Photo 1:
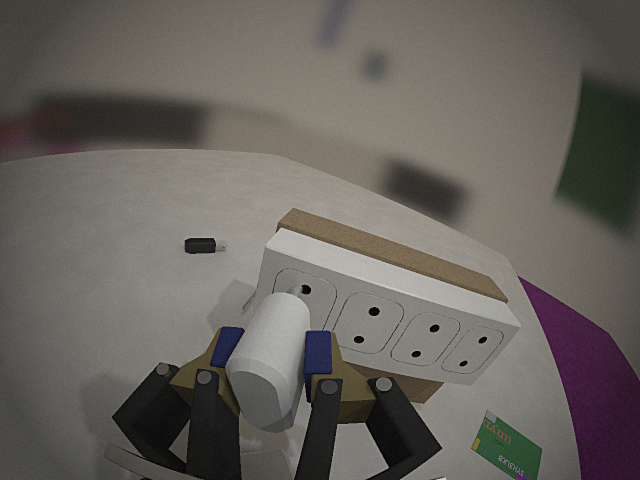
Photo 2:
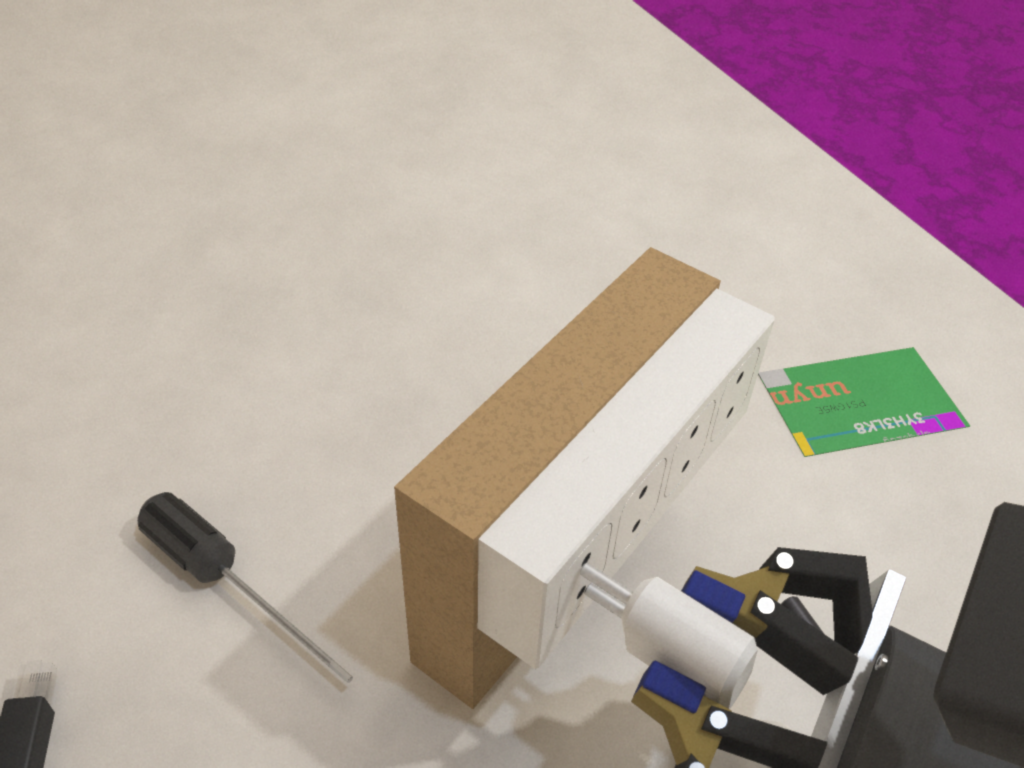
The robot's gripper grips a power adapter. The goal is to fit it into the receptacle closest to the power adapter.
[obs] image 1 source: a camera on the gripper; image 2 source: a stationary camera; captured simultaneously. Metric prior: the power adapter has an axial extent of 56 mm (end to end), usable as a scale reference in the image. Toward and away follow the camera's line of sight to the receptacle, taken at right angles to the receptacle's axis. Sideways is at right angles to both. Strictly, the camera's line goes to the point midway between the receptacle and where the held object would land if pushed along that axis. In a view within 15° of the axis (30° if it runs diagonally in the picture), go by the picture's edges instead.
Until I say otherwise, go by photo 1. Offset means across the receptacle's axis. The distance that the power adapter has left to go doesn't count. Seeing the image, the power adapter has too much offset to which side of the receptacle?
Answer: The left
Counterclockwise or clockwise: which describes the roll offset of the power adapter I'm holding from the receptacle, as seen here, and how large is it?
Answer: Counterclockwise, 16°.
